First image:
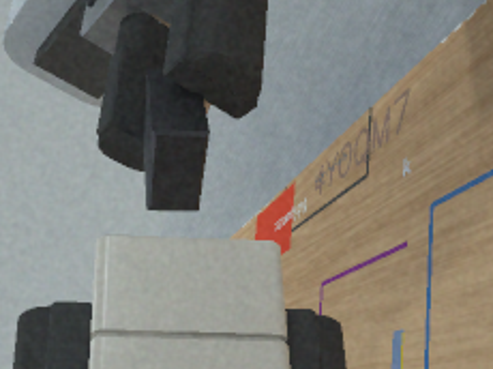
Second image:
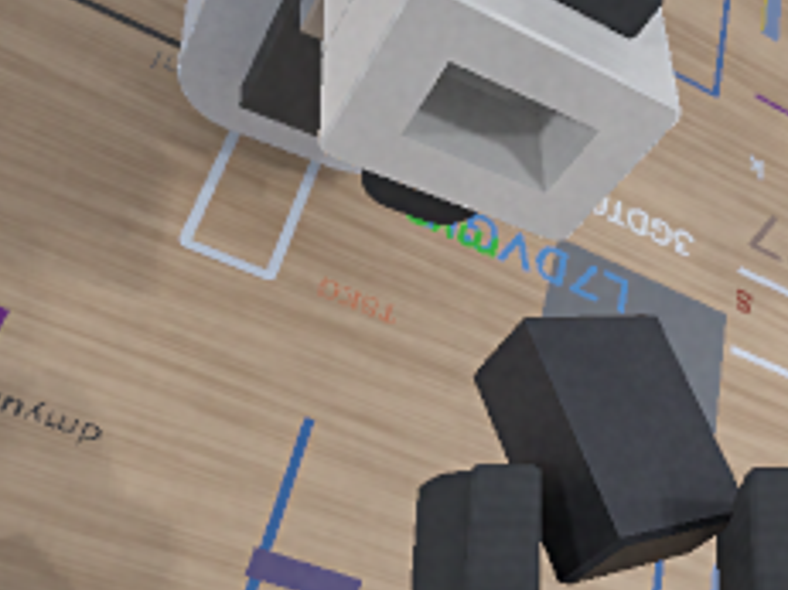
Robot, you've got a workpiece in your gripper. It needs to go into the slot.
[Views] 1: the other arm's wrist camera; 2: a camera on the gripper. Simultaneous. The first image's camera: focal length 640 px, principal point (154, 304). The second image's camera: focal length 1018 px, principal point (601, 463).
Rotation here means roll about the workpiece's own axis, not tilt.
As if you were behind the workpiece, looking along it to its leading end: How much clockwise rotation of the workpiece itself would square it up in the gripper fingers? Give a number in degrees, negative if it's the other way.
-33.8
